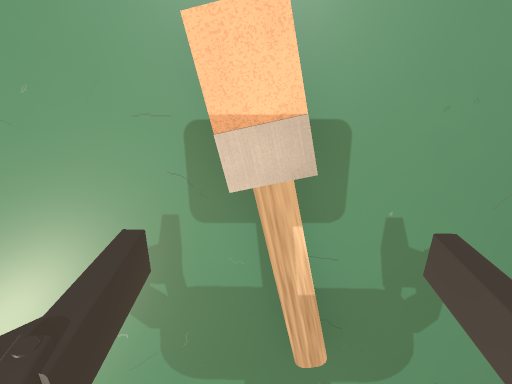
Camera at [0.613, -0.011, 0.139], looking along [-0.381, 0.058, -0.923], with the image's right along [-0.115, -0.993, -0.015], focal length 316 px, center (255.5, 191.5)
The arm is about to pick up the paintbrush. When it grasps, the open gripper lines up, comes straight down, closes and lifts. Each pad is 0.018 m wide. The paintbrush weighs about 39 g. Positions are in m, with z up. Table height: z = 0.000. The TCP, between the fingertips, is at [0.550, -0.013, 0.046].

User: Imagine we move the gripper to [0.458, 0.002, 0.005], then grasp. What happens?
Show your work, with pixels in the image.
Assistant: Open fingertips: [184, 349] and [351, 352]
Their height above the table: 0.005 m
Way in: clear.
The fingers overlap it by 0.007 m from their tips.
Width at the pads: 0.018 m
Once gripped, the pads press on it head-on.
Weight: about 39 g
Center of mass: [274, 190], 0.102 m horizontally from the middle of where it's gripped
The pads can hold that.
Answer: It's held firmly, and lifts cleanly.
